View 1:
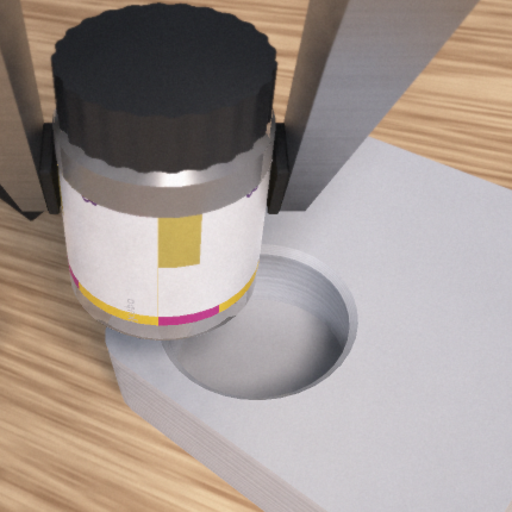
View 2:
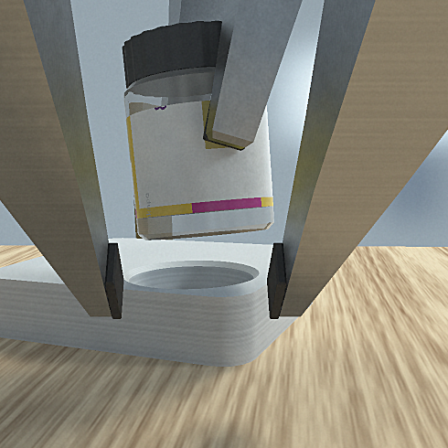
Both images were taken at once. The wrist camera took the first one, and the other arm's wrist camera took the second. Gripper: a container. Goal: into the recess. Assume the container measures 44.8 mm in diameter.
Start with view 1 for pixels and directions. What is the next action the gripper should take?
Swing the container's upper end 7.7 deg left, pivoting on its leading end. Shift the container 21.5 mm right and 2.3 mm closer to the camera. Then guide it straight in.

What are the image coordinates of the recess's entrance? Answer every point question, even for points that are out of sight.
(256, 314)

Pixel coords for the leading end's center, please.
(163, 272)

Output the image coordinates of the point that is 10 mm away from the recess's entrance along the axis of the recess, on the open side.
(254, 289)

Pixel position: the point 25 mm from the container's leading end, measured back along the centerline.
(163, 194)

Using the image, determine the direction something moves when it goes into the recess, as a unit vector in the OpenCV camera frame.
[0.13, 0.71, 0.69]

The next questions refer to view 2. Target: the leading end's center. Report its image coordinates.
(206, 234)

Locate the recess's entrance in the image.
(191, 273)

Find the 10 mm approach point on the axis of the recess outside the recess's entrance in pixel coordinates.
(190, 246)

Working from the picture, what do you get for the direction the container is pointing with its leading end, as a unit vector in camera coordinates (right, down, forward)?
[0.09, 0.98, 0.18]

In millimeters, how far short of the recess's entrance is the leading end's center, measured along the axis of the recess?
17.4 mm

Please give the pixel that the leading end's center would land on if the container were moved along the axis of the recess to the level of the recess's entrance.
(207, 285)

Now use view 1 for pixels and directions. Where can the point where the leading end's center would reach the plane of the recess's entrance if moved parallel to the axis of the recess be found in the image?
(172, 318)
